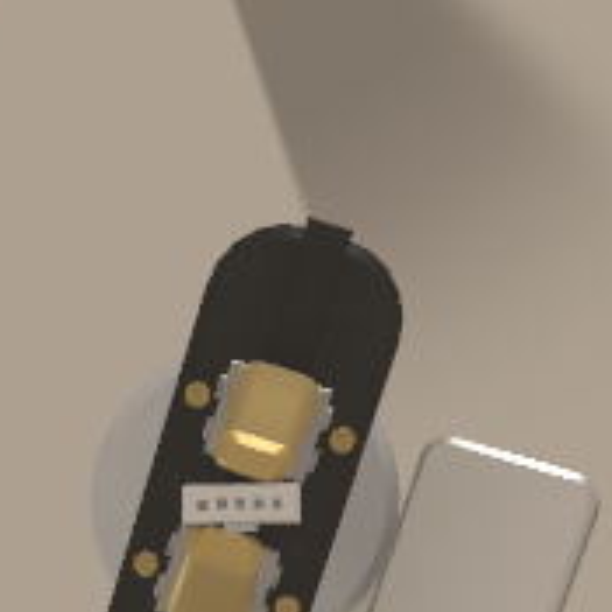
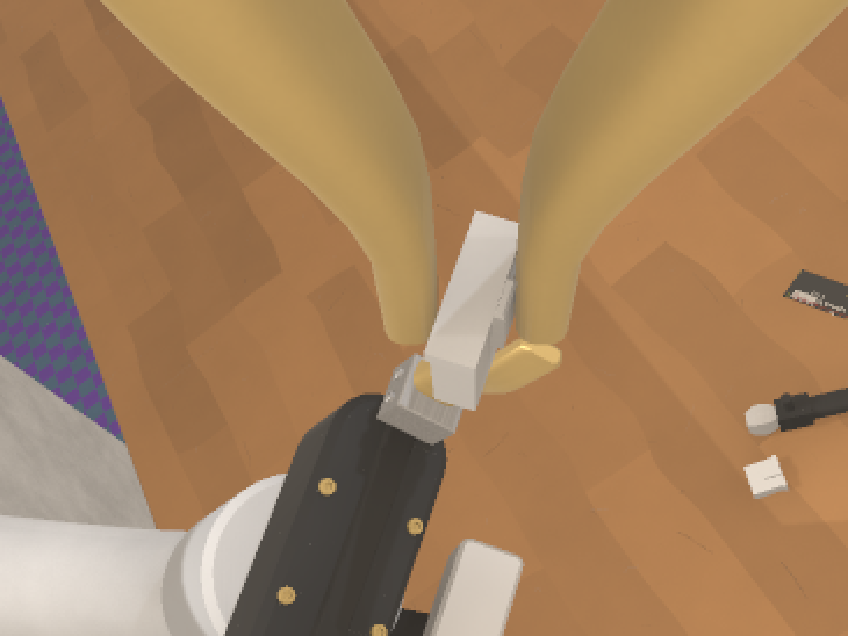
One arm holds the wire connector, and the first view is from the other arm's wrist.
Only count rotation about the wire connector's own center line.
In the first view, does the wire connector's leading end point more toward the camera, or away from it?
toward
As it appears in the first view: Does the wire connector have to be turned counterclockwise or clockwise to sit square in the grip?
clockwise
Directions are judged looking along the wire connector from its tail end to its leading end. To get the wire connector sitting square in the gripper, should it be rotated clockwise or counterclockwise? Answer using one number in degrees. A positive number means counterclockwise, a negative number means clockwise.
18
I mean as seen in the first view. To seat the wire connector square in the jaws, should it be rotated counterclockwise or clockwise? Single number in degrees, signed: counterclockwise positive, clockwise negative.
-18
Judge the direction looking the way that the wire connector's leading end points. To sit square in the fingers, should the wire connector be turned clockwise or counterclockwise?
counterclockwise
